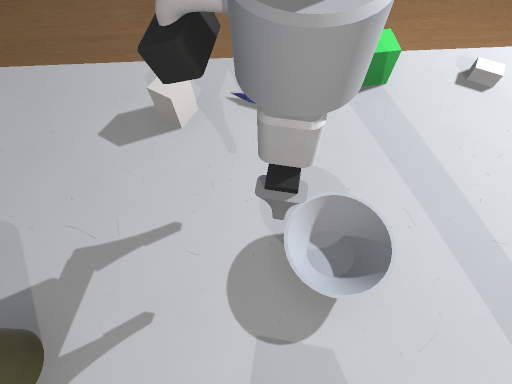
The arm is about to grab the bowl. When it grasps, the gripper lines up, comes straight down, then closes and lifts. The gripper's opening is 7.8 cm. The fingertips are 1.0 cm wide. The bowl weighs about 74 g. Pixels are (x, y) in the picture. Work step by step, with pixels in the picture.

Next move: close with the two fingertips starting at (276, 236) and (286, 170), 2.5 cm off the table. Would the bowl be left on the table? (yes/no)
Way in: clear.
Between the pads: nothing. They close 0.2 cm to the side of it.
Answer: yes
